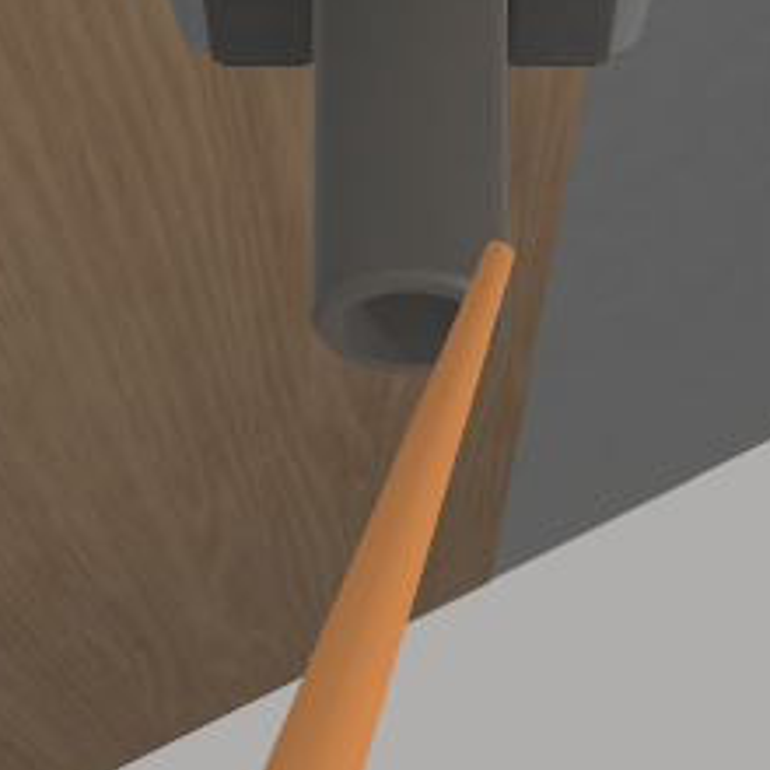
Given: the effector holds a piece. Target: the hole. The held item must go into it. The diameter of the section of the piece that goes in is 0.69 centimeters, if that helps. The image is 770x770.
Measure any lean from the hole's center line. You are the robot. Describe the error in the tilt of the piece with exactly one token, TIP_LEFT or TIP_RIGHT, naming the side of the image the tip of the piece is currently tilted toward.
TIP_RIGHT

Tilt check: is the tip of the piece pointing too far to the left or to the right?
right

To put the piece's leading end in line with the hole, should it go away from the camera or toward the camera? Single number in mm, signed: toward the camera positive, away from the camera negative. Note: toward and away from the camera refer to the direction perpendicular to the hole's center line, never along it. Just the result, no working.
-8.4

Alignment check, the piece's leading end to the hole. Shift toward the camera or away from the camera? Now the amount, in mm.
away, 8.4 mm

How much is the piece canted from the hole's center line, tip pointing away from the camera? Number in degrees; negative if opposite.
-0.6

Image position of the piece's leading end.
(501, 249)

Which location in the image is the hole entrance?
(410, 330)

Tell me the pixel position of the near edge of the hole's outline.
(407, 291)

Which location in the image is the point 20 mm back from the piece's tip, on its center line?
(363, 635)

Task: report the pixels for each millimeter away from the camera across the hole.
9.4

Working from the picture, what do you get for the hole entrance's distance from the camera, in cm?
8.9 cm

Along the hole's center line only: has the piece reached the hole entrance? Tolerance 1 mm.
yes

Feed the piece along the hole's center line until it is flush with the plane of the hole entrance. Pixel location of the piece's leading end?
(501, 241)

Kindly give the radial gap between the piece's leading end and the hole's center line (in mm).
9.5 mm
